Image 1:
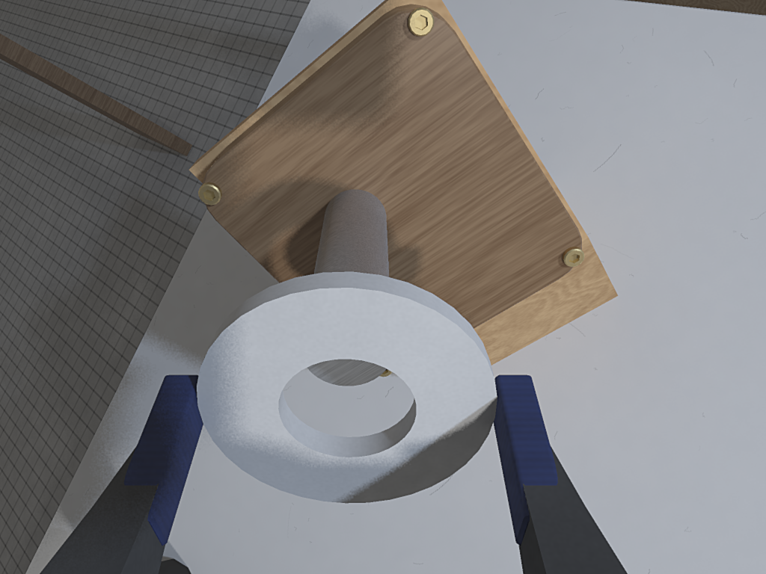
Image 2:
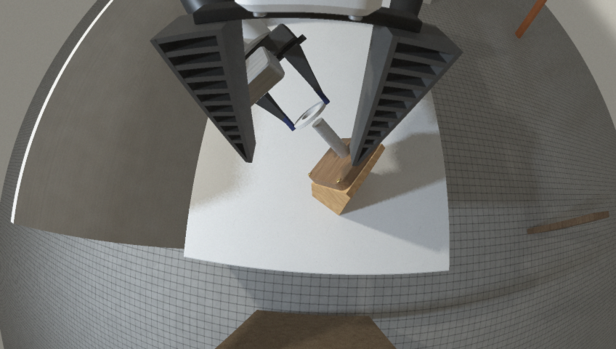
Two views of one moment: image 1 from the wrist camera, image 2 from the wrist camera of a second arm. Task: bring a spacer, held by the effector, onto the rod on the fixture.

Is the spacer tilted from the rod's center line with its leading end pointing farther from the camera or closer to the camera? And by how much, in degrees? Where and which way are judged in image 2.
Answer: 1° closer

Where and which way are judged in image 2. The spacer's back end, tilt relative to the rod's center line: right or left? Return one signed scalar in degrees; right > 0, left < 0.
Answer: 1
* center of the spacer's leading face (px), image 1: (349, 391)
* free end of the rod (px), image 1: (346, 351)
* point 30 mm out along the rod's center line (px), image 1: (338, 478)
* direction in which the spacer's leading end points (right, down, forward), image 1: [0.00, -0.55, 0.84]
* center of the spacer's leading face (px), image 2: (311, 116)
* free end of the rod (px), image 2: (317, 122)
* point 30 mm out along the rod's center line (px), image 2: (302, 105)
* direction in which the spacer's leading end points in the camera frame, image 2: [0.64, 0.66, 0.38]
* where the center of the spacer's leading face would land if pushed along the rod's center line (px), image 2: (316, 122)
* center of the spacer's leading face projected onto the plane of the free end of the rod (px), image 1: (351, 352)
